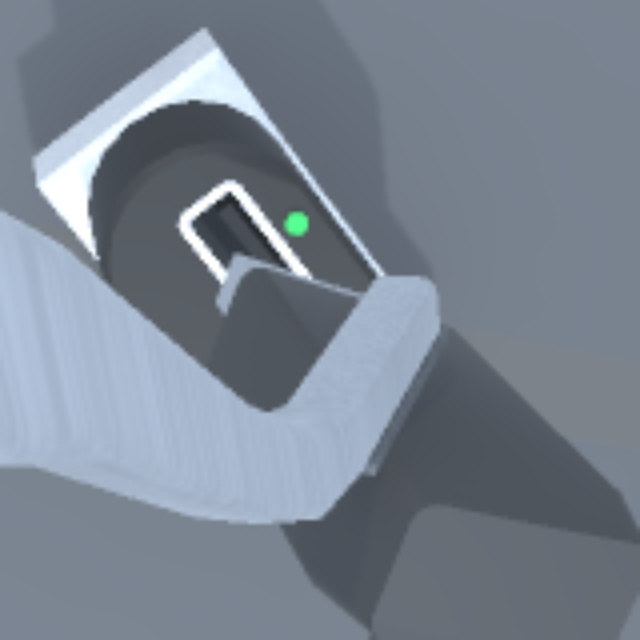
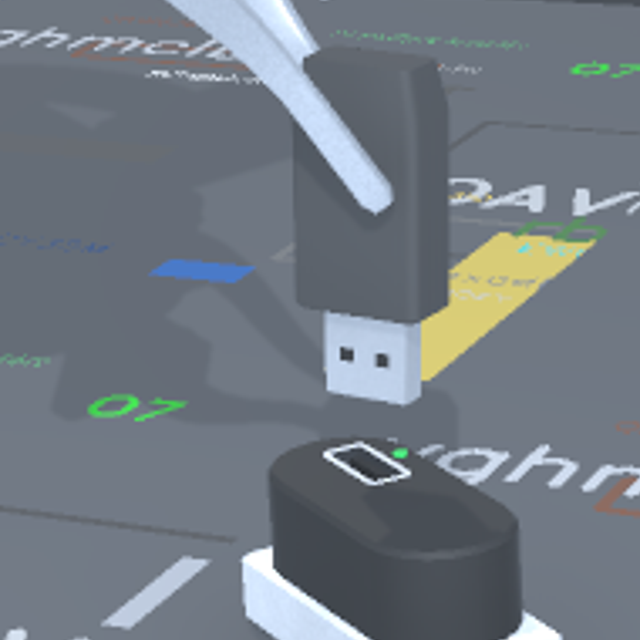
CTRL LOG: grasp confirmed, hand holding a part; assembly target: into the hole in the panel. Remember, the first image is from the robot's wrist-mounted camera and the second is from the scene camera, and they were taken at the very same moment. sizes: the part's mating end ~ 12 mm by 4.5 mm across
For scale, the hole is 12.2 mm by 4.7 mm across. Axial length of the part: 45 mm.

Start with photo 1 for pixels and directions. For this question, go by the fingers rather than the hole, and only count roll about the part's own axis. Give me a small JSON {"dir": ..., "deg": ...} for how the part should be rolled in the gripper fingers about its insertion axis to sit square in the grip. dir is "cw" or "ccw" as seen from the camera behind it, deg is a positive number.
{"dir": "ccw", "deg": 29}
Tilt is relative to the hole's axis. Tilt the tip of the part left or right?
Right
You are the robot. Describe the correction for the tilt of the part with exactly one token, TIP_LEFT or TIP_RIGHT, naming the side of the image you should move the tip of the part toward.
TIP_RIGHT
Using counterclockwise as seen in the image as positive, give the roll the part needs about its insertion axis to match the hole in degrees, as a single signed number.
-31
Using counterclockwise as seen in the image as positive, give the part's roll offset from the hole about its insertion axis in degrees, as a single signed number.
31
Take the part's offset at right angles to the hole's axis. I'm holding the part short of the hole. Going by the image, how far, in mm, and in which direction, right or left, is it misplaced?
1.4 mm, right
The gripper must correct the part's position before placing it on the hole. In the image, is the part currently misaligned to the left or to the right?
To the right
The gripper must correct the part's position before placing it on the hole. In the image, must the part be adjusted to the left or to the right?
To the left
